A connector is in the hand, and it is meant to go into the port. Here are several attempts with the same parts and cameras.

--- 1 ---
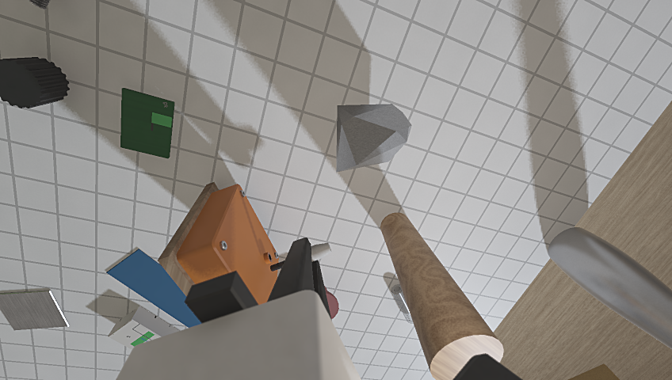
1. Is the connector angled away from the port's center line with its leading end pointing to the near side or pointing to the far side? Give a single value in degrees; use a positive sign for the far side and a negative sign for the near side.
-2
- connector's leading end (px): (270, 268)

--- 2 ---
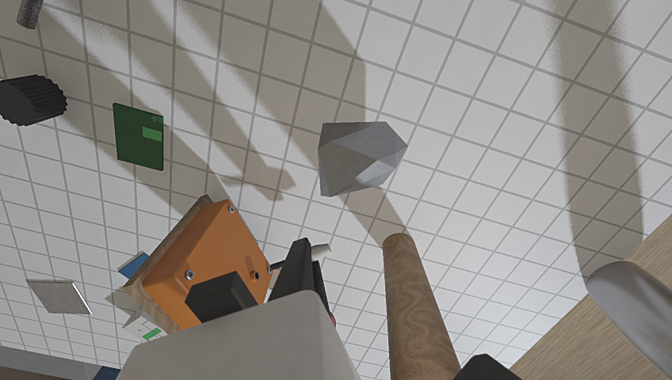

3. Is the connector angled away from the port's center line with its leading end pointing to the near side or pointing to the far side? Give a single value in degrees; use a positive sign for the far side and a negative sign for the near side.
-8
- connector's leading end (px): (270, 267)

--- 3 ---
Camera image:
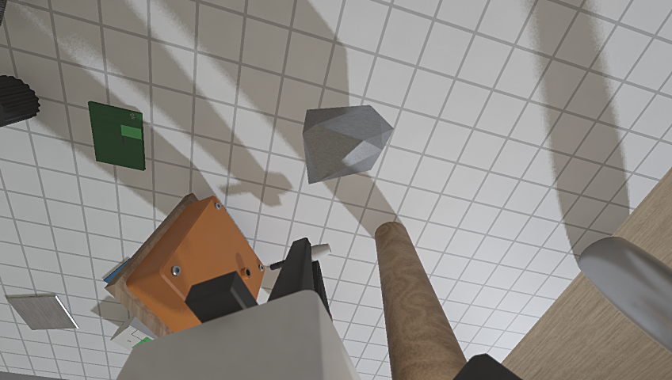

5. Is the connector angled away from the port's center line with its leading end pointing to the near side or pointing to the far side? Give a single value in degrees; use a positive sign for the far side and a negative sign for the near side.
-7
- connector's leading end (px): (270, 267)

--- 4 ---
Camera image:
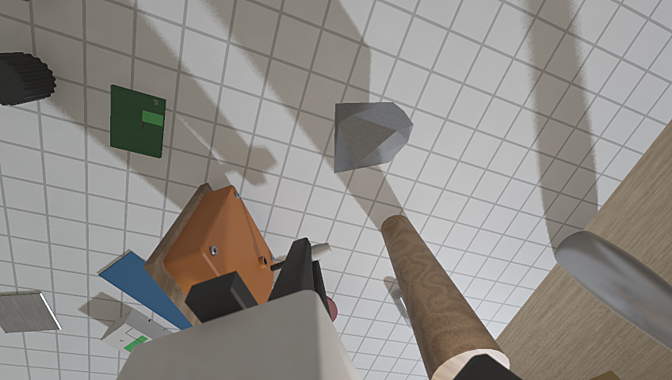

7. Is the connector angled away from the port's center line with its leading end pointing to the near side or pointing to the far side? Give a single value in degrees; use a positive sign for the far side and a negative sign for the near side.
-2
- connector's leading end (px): (270, 268)

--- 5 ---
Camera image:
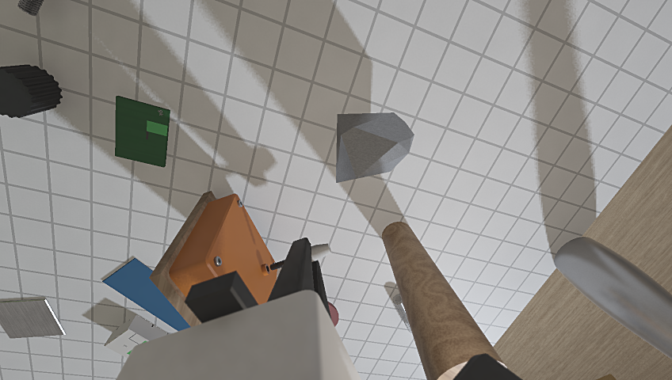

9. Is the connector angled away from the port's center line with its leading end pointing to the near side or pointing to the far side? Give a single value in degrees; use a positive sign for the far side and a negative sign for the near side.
0
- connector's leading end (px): (270, 267)

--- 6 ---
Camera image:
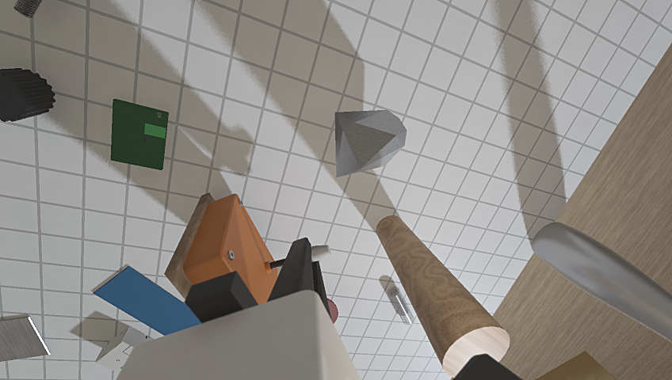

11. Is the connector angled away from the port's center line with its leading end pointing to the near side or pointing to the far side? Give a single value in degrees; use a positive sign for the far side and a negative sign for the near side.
9
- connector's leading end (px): (270, 265)

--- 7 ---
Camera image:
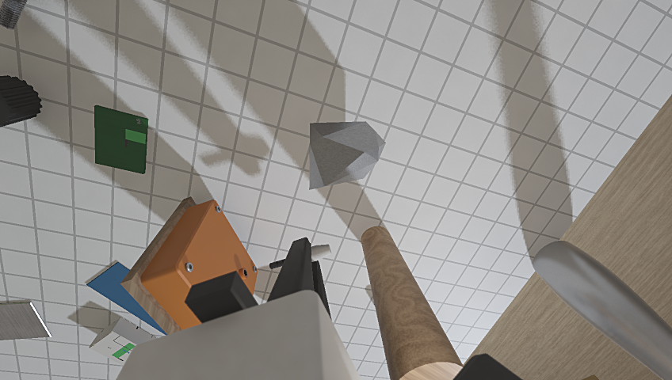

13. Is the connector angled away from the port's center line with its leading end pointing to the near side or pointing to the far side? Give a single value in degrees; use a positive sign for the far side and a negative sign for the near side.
-2
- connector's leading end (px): (270, 266)

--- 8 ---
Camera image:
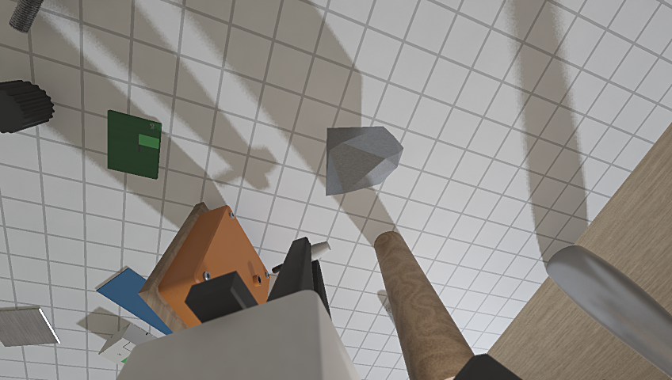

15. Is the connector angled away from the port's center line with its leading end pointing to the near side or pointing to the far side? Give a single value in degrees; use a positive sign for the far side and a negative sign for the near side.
4
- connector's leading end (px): (273, 271)
